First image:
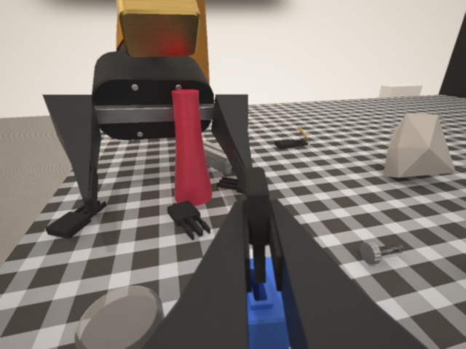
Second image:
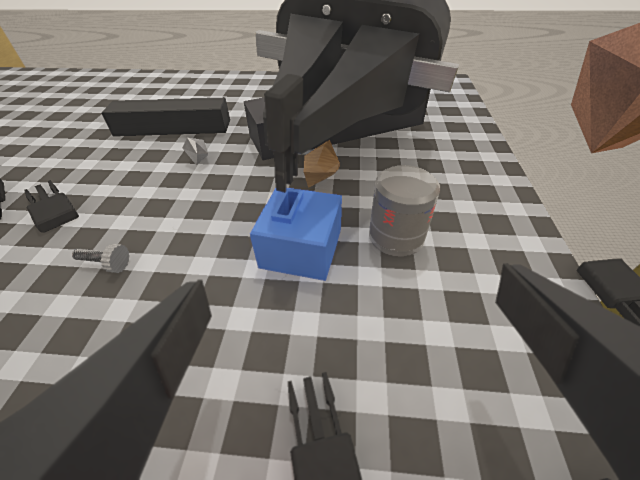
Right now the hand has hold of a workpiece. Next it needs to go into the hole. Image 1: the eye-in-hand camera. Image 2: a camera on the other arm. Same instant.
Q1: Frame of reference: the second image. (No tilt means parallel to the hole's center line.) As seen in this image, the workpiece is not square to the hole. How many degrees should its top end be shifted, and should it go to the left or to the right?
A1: 4 degrees, to the left

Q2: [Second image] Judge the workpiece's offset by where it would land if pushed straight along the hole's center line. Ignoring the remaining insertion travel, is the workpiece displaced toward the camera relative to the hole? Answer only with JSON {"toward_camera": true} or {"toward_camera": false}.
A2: {"toward_camera": false}

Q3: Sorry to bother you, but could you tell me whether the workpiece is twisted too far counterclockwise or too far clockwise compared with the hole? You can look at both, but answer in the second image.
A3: Clockwise

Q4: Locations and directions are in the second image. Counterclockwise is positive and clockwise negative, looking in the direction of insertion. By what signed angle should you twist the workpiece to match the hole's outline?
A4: +6°

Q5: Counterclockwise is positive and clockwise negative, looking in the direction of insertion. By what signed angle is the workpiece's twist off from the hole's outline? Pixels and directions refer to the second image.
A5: -6°
